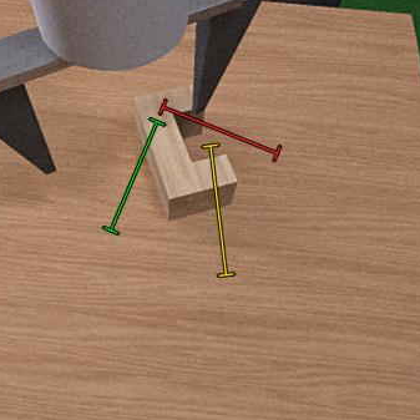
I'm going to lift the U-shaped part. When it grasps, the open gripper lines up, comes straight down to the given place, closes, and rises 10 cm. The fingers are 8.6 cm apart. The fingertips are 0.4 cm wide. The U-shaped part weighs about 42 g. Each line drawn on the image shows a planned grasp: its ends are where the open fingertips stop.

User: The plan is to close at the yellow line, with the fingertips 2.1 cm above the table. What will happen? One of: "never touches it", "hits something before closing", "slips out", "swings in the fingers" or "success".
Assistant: success
